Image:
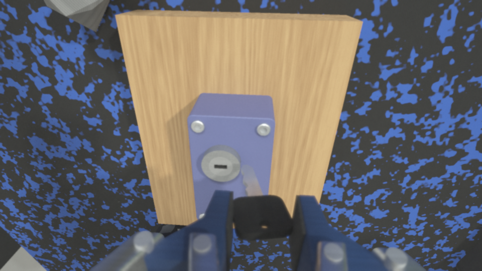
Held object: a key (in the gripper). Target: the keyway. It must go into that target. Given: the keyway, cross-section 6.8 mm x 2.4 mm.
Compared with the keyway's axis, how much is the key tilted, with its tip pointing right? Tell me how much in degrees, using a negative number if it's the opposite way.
-10
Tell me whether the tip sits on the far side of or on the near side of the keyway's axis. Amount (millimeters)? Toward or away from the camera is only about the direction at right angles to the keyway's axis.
6.9 mm to the near side
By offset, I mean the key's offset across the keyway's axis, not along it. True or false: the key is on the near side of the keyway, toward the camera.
True
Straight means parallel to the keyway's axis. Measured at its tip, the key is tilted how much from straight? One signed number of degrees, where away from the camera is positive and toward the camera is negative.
+11°
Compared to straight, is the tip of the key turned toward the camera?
No
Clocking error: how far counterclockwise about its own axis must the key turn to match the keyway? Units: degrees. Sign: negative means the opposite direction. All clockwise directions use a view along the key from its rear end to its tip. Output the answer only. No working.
0
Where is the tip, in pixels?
[244, 166]
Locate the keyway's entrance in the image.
[220, 166]
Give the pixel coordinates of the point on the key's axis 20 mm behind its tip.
[252, 189]
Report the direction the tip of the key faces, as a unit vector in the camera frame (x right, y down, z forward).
[-0.13, -0.36, 0.92]
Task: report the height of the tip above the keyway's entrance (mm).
6.0
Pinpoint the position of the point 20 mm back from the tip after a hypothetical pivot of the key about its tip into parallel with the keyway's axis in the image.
[242, 196]
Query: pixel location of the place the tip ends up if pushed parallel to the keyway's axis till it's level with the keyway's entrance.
[245, 159]
